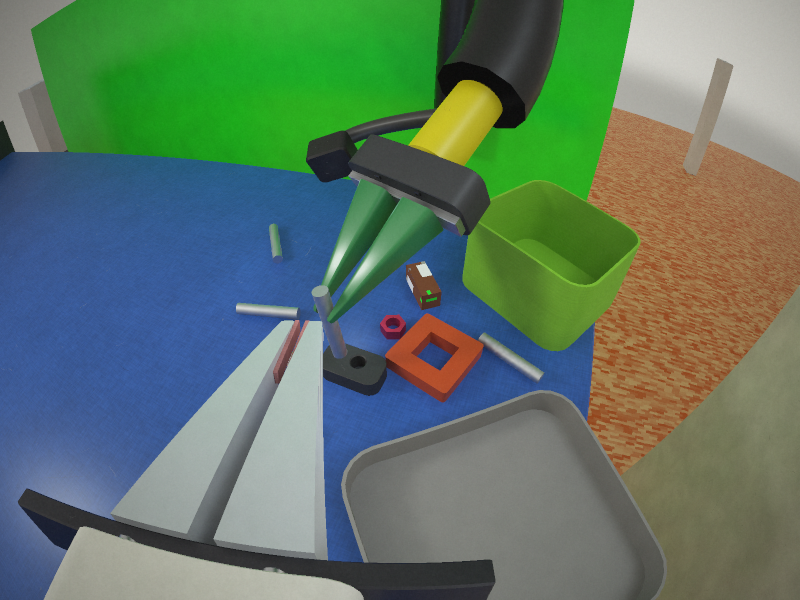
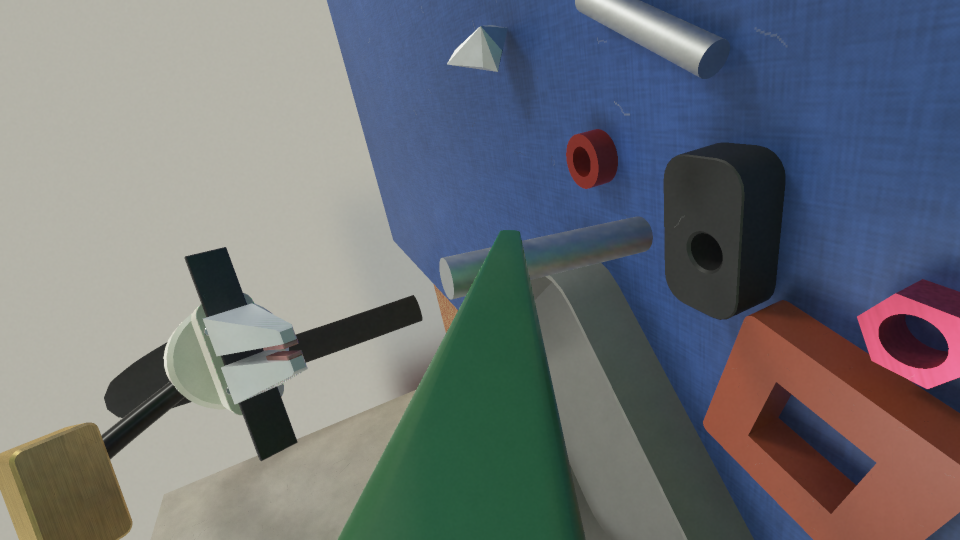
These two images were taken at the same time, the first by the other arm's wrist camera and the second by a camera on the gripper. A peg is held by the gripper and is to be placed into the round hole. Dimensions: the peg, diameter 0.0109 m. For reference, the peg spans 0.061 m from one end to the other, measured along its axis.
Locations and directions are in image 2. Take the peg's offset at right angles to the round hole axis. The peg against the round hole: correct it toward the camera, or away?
toward the camera

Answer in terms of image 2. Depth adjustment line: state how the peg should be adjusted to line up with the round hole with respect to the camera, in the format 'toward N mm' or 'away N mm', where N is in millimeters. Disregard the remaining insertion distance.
toward 2.5 mm

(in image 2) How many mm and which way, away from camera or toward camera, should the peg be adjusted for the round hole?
2.5 mm toward the camera.

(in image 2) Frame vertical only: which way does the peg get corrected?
Toward the bottom

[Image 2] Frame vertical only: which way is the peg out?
Toward the top

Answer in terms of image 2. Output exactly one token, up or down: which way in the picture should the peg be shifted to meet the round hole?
down

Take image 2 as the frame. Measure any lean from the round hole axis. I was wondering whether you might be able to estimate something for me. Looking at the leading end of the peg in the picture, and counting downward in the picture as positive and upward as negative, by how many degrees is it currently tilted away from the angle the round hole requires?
+5°

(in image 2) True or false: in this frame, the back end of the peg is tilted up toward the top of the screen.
True

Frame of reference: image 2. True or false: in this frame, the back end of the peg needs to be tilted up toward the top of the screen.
False

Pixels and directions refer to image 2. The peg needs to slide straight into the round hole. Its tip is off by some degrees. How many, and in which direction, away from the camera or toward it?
3 degrees, away from the camera.

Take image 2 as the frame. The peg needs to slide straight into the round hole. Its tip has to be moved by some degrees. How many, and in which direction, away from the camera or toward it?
3 degrees, toward the camera.
